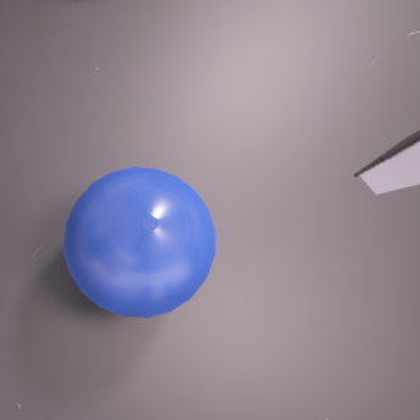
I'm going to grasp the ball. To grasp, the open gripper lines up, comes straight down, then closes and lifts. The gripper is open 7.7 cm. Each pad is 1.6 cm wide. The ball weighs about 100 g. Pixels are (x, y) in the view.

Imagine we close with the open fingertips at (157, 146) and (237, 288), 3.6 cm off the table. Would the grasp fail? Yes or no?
Yes
